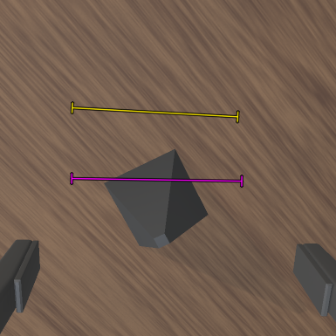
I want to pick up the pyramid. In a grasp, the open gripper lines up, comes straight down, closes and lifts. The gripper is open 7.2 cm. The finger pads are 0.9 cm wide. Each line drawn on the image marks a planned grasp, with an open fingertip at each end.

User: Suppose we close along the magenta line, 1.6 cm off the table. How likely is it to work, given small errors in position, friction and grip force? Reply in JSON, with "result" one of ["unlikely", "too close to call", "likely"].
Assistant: {"result": "unlikely"}
